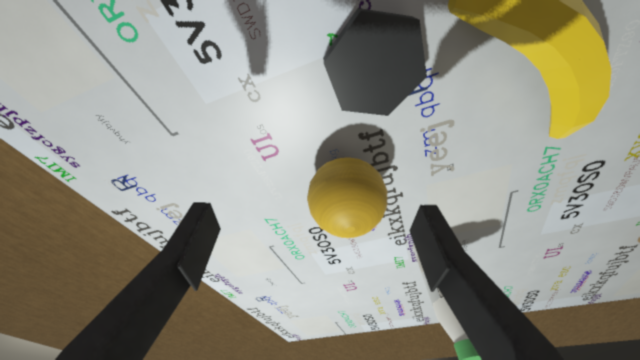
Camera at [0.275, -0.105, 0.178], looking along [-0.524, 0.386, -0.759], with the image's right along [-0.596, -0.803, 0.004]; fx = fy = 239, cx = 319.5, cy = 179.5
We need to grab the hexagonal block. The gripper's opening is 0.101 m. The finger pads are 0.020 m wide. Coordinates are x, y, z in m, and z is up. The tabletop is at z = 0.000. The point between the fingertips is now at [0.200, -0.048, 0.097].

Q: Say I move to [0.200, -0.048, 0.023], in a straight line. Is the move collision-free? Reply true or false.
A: true
